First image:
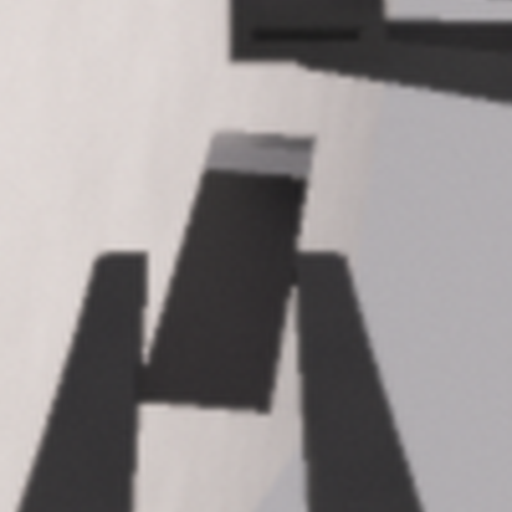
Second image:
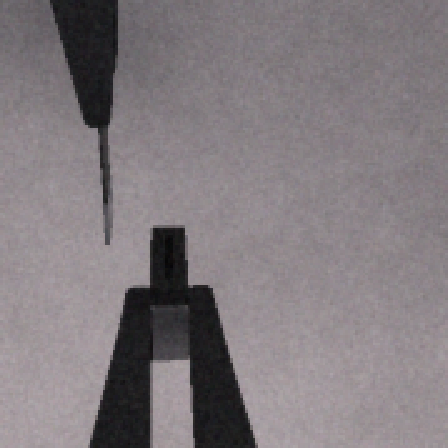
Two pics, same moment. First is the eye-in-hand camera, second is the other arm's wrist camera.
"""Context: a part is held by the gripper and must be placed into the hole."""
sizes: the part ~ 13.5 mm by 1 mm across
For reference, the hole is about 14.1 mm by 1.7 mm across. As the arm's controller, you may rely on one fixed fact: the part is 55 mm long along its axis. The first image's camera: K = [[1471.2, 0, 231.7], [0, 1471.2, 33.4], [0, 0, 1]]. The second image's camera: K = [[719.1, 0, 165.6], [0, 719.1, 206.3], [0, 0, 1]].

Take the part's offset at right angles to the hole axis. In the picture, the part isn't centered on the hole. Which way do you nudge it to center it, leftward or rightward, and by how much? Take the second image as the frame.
Rightward, 12.6 mm
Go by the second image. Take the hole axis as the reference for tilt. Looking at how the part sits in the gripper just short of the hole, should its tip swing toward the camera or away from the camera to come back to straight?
Its tip should swing 8° away from the camera.
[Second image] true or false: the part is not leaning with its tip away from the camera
true
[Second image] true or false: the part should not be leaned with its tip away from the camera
false
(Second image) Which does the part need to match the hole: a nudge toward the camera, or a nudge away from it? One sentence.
It needs a nudge toward the camera.
